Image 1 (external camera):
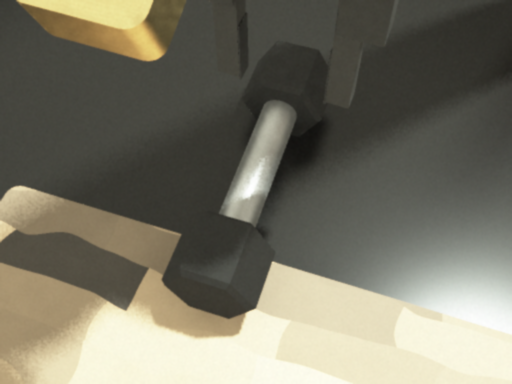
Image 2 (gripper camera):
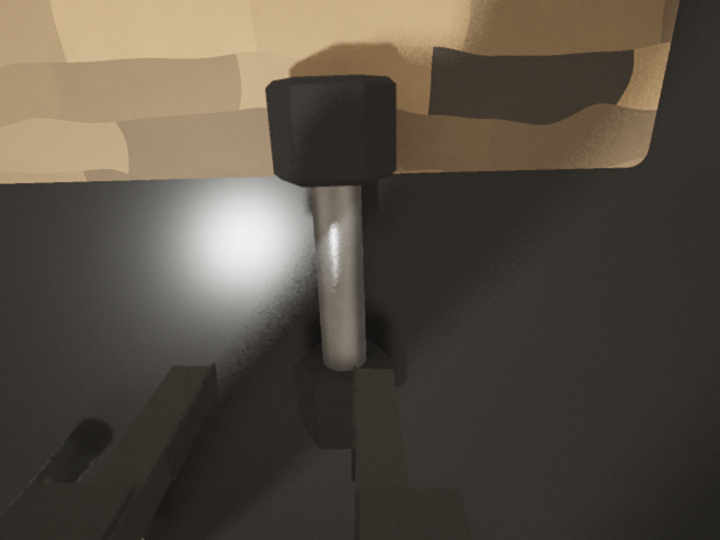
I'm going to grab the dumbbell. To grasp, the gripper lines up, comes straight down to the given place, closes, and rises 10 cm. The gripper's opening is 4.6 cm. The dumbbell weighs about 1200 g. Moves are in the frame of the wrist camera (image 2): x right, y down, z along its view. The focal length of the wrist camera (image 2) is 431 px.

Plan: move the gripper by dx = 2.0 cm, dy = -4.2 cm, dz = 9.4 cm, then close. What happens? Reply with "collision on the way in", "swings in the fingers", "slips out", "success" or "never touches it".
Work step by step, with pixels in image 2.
Open fingertips: [308, 258] and [391, 260]
Their height above the table: 0.6 cm
Way in: clear.
The fingers overlap it by 3.1 cm from their tips.
Width at the pads: 2.3 cm
Once gripped, the pads press on it head-on.
Weight: about 1200 g
Center of mass: [340, 275], 0.2 cm horizontally from the middle of where it's gripped
The pads can hold that.
Answer: success

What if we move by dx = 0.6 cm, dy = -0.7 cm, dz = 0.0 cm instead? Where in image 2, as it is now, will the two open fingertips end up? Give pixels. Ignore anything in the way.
[233, 356] and [370, 358]

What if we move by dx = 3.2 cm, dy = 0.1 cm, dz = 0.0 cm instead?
[310, 380] and [446, 382]

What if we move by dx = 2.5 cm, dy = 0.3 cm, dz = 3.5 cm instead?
[304, 362] and [414, 364]
